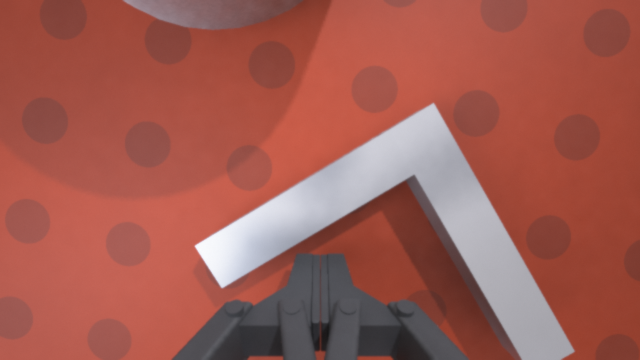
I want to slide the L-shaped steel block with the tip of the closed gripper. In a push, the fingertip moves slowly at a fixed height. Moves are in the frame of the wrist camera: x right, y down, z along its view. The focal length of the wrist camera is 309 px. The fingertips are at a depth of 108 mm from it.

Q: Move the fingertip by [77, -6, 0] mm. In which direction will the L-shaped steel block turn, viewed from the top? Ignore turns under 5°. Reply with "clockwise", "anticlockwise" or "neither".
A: anticlockwise
